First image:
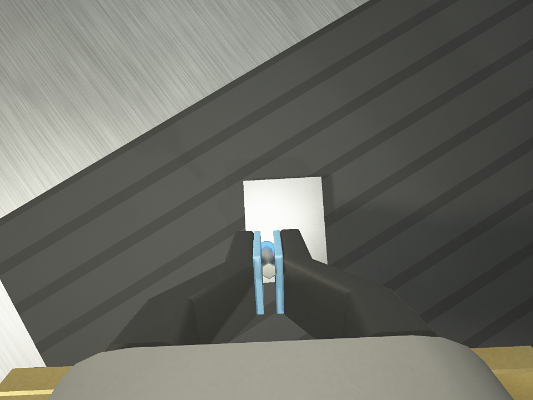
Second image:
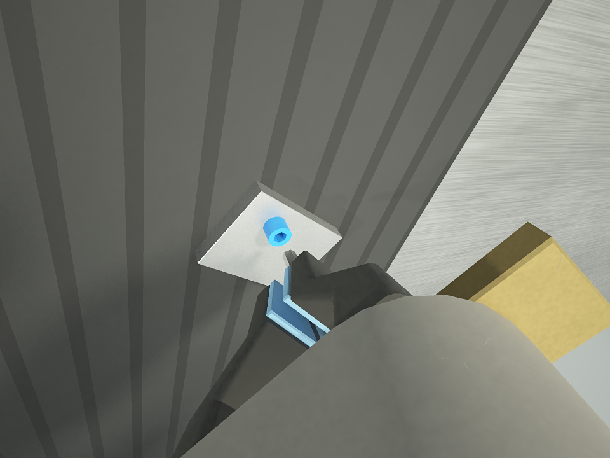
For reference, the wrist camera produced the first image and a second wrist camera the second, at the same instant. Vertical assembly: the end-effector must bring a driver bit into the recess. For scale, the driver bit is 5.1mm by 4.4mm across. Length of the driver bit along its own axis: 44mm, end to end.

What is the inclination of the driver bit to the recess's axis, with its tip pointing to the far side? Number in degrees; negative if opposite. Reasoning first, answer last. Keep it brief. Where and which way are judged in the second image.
If it were straight, the driver bit would be seen about 50° from end-on
It's seen about 49° from end-on
Its back end leans 50 - 49 = 1° to the near side, so its tip points to the far side
Answer: 1
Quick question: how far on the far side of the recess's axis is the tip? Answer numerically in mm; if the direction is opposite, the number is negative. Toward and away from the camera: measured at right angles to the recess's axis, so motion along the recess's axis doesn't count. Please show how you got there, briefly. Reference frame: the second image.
Tip at [288, 253], recess at [280, 237]
Gap along the axis ≈ 8.6 mm
Pushed straight in, it lands at [281, 238]
Its miss has a component of 1.2 px to the far side
Scale that way ≈ 1.74 px/mm
Offset = 1.2 / 1.74 = 0.7 mm
Answer: 0.7
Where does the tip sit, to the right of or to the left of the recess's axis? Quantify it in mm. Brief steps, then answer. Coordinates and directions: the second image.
Tip at [288, 253], recess at [280, 237]
Gap along the axis ≈ 8.6 mm
Pushed straight in, it lands at [281, 238]
Its miss has a component of 0.5 px right
Scale that way ≈ 2.58 px/mm
Offset = 0.5 / 2.58 = 0.2 mm
Answer: right, 0.2 mm
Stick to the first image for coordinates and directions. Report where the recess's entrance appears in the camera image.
[266, 251]
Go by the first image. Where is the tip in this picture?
[267, 251]
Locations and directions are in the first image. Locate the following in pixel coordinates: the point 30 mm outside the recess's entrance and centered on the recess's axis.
[266, 258]
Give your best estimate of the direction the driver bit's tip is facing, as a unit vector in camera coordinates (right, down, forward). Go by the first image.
[-0.01, 0.04, 1.00]
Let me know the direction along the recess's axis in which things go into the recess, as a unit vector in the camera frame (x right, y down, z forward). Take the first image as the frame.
[0.00, 0.08, 1.00]
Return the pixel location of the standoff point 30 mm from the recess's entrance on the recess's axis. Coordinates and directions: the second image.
[309, 298]
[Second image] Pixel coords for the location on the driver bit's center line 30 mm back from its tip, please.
[317, 320]
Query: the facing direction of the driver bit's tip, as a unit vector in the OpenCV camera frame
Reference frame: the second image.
[-0.33, -0.64, 0.69]
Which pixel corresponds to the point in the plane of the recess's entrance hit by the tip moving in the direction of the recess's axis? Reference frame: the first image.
[267, 250]
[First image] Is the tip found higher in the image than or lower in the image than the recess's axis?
higher
